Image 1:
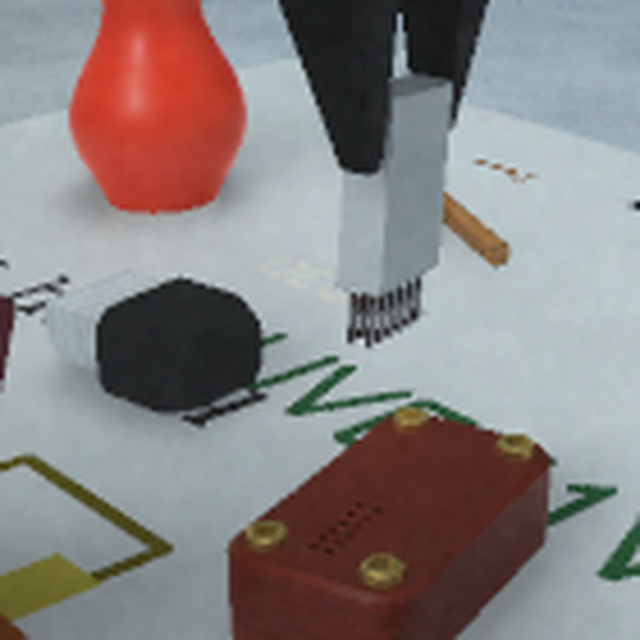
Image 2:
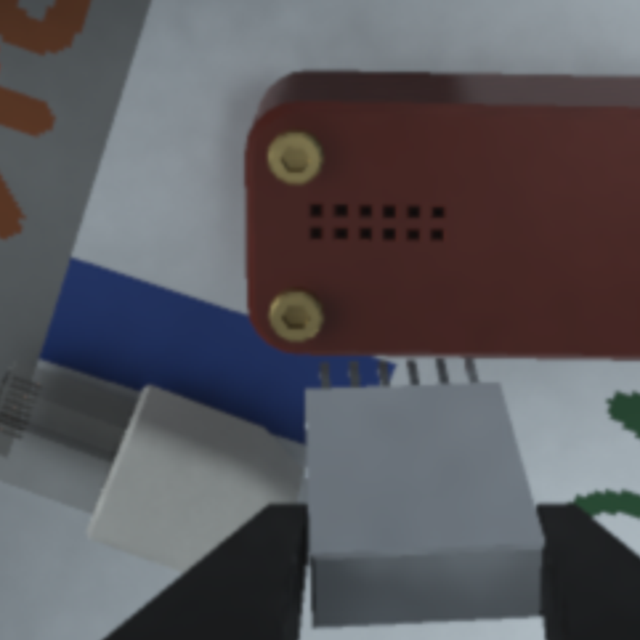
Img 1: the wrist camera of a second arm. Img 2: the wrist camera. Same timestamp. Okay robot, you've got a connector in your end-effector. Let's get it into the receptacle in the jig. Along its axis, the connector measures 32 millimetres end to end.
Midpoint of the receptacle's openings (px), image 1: [346, 527]
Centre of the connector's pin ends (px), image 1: [384, 331]
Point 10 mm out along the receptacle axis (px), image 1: [346, 462]
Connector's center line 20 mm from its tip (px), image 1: [395, 180]
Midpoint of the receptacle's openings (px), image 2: [377, 223]
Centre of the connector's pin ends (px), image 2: [396, 376]
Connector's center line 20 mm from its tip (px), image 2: [414, 497]
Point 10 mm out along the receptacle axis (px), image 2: [374, 256]
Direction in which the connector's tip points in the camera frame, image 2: [-0.08, -0.33, 0.94]
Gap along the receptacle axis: 29 mm
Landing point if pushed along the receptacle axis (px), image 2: [401, 261]
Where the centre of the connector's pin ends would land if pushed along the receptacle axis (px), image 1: [383, 527]

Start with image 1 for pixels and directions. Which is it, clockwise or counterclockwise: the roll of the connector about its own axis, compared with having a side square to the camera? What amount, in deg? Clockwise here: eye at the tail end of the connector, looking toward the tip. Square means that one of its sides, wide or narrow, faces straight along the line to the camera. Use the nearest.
26.2 degrees clockwise

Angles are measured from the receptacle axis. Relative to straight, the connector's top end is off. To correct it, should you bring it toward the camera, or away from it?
toward

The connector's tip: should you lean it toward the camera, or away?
away

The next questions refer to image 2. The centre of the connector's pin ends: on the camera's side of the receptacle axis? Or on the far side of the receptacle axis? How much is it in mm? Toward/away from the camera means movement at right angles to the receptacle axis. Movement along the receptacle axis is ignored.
4 mm to the far side

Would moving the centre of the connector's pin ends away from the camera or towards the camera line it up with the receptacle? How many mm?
4 mm towards
